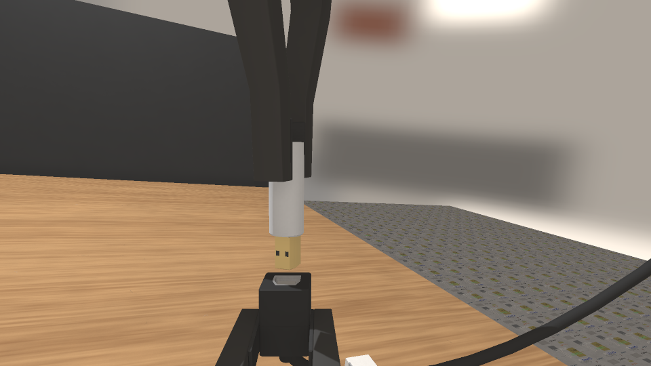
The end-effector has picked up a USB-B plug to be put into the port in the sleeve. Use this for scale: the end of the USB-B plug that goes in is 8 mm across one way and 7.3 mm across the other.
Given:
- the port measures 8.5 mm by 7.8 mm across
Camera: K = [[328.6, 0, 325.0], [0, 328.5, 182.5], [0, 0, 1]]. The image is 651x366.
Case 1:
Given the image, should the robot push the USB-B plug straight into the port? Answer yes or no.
No. Twist the USB-B plug 19° anticlockwise, as seen from its tail end. Then slide it straight in.
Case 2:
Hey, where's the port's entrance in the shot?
(286, 280)
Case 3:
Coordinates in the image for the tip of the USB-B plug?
(286, 266)
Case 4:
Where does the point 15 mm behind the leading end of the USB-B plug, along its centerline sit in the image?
(286, 225)
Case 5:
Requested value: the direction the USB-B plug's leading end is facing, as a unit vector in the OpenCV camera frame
[-0.01, 1.00, 0.09]
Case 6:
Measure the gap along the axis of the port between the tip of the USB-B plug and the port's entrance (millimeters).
5 mm
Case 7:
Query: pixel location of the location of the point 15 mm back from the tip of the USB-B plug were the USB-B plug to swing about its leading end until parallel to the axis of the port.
(286, 225)
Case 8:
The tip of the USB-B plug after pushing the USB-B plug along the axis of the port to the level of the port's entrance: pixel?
(286, 280)
